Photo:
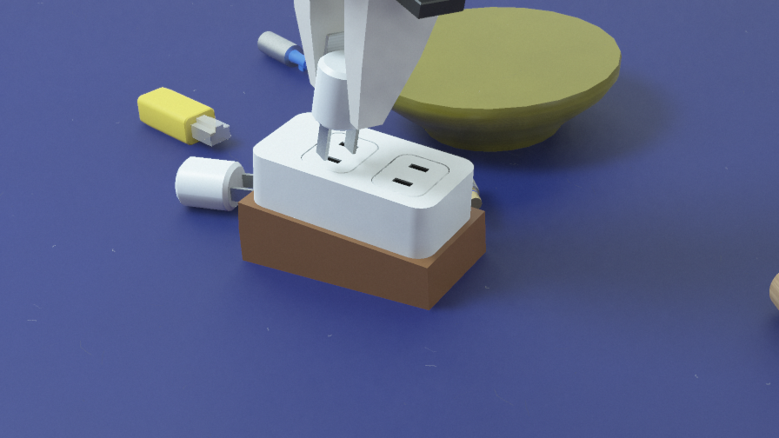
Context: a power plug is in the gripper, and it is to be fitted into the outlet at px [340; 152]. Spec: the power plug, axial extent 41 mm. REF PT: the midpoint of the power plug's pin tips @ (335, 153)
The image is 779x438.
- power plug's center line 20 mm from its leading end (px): (342, 109)
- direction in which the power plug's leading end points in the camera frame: [-0.14, 0.81, 0.57]
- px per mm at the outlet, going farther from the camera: 1.3
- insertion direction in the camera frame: [-0.03, 0.84, 0.53]
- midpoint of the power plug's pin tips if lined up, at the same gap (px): (340, 139)
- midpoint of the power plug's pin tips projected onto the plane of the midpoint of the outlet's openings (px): (335, 166)
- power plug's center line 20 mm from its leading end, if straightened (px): (336, 107)

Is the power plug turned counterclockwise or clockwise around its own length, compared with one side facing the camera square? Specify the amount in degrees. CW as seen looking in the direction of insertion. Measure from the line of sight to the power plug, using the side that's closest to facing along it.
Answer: 36 degrees counterclockwise

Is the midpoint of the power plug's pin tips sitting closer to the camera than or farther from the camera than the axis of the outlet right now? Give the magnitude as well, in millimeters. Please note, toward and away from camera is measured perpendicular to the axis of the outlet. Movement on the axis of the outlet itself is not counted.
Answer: 11.0 mm closer

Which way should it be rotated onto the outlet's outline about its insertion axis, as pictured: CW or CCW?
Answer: CCW

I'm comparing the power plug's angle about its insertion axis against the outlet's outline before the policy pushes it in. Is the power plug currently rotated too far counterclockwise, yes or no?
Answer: No.

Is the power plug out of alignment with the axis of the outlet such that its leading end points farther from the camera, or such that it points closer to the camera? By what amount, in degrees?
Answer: 3 degrees farther

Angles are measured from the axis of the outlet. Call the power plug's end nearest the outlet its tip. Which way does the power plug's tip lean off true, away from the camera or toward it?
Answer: Away

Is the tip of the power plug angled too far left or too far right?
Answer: Too far left
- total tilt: 7 degrees
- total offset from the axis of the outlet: 11.2 mm
